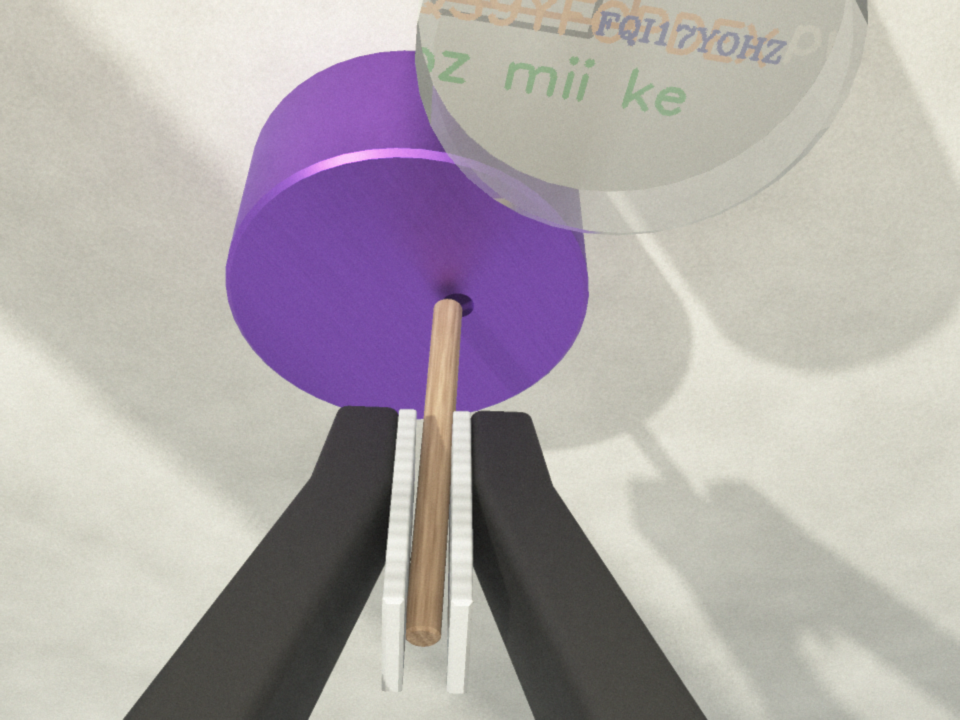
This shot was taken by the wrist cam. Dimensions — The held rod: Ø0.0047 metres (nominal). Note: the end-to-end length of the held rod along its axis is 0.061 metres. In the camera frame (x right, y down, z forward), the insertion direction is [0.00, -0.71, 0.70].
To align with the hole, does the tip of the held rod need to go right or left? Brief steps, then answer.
Tip at (448, 308), hole at (457, 305)
Gap along the axis ≈ 2.0 mm
Pushed straight in, it lands at (448, 299)
Its miss has a component of 9.3 px left
Scale that way ≈ 6.05 px/mm
Offset = 9.3 / 6.05 = 1.5 mm
Answer: right

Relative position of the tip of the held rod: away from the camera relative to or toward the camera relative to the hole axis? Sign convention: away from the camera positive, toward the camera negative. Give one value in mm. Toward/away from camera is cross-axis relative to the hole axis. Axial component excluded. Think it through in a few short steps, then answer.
Tip at (448, 308), hole at (457, 305)
Gap along the axis ≈ 2.0 mm
Pushed straight in, it lands at (448, 299)
Its miss has a component of 5.5 px toward the camera
Scale that way ≈ 4.46 px/mm
Offset = 5.5 / 4.46 = 1.2 mm
Answer: -1.2

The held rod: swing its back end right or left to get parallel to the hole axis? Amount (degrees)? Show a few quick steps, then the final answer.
Tip at (448, 308)
50 mm back along its center line: (428, 564)
If it were straight, that would be at (441, 566)
The difference has a component of 13.2 px left
At about 7.6 px/mm, that's 13.2 / 7.6 = 1.7 mm
Its back end leans asin(1.7 / 50) = 2° that way, so its tip points right
Answer: 2 deg right
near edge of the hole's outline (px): (457, 293)
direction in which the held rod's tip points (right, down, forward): [0.03, -0.71, 0.71]
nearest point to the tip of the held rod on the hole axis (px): (457, 313)
